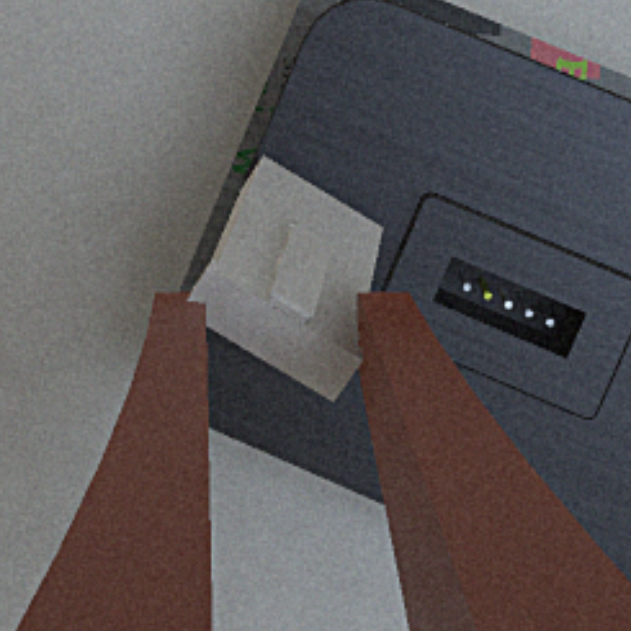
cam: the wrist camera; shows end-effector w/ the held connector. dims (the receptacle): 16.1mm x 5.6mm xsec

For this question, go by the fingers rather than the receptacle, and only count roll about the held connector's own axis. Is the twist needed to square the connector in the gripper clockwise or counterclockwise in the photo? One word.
counterclockwise
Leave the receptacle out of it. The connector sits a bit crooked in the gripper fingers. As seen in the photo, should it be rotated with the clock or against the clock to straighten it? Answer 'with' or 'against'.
against
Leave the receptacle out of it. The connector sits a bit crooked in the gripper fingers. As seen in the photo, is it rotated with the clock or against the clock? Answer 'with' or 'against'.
with
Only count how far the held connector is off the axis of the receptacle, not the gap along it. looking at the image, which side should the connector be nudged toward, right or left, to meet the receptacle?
right
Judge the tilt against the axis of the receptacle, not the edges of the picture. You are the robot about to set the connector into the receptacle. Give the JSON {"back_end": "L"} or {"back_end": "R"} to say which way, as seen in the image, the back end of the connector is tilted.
{"back_end": "L"}
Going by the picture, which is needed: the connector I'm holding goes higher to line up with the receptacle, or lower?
lower
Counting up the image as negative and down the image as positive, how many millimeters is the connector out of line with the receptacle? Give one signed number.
-11 mm
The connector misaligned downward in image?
No
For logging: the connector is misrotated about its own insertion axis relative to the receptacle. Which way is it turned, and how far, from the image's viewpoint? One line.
clockwise 9 degrees
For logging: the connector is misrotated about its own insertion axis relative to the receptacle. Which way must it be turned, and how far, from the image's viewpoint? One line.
counterclockwise 9 degrees
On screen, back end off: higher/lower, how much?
Lower, 16°
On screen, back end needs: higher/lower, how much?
Higher, 16°
